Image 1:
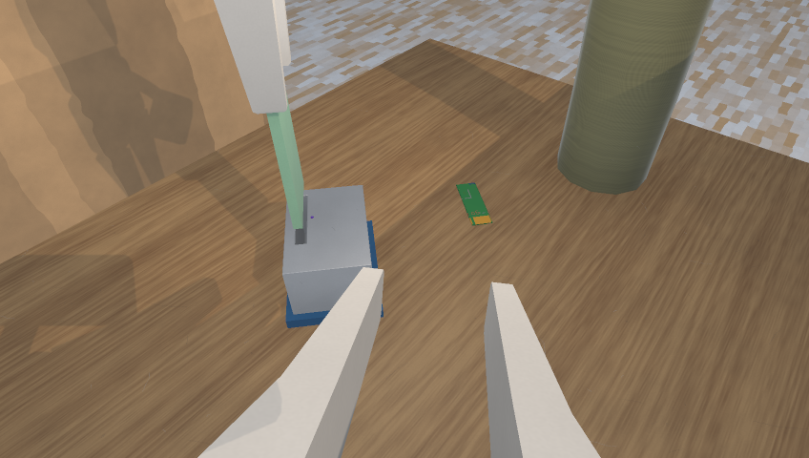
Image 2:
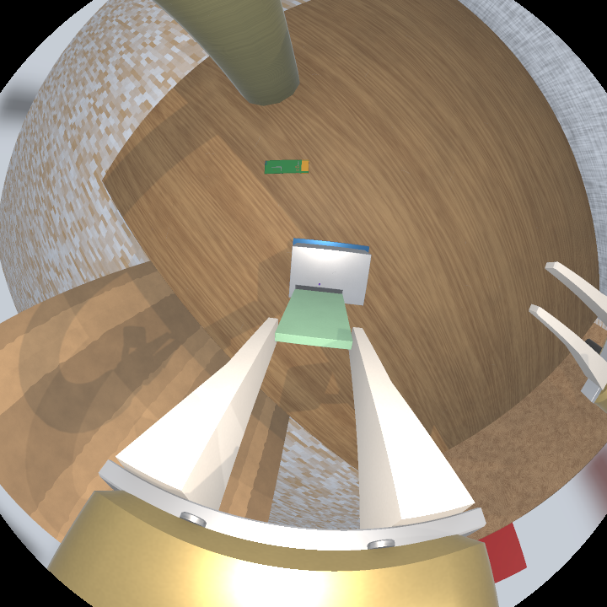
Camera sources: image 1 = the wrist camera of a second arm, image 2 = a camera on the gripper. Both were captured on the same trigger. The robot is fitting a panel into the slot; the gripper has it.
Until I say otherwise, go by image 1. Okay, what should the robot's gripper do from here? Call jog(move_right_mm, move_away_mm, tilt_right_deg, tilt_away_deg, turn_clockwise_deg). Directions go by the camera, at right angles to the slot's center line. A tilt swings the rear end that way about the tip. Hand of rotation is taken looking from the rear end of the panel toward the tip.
jog(-0.3, 0.1, 0, 0, 0)
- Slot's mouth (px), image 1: (301, 218)
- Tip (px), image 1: (298, 204)
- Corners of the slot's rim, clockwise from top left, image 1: (296, 196), (307, 195), (306, 243), (294, 244)
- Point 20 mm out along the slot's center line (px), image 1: (296, 193)
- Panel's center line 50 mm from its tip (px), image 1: (283, 133)
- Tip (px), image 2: (318, 294)
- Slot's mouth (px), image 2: (318, 290)
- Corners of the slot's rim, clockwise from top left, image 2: (295, 285), (342, 290), (341, 296), (295, 291)
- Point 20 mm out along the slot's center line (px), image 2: (318, 297)
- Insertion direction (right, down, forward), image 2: [0.09, -0.34, 0.94]
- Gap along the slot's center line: 11.3 mm
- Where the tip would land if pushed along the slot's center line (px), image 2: (318, 290)
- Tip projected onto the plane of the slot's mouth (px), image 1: (301, 218)
